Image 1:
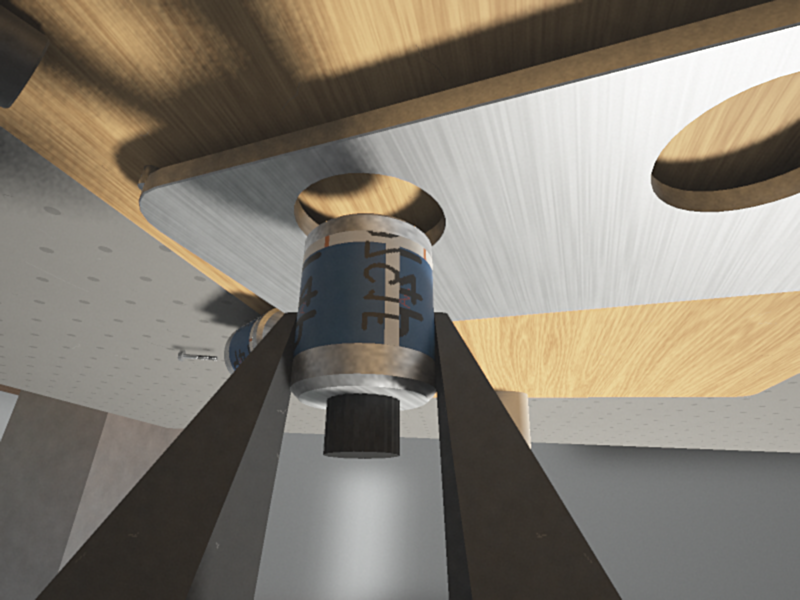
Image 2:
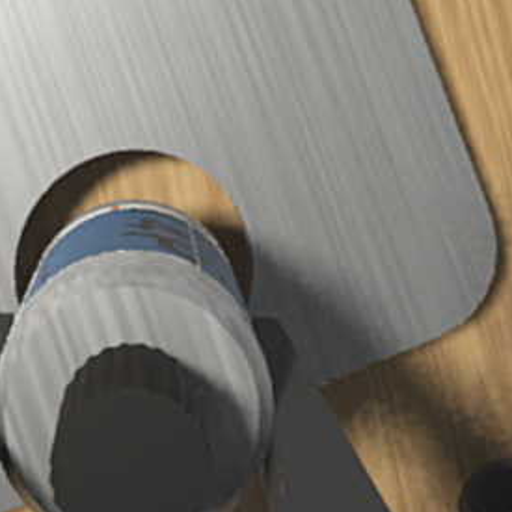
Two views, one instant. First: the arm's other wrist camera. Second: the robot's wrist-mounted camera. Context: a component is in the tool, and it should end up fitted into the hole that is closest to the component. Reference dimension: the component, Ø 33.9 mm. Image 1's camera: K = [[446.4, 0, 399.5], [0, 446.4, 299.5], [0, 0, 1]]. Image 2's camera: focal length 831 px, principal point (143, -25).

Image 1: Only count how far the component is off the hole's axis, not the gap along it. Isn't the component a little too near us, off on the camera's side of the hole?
Yes
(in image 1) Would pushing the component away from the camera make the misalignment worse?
No
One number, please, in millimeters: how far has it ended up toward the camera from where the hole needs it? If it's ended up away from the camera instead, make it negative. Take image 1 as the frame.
+2.2 mm
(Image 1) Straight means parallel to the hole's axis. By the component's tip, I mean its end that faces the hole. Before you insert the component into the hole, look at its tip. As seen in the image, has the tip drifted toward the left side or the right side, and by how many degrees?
The left side, 3 degrees
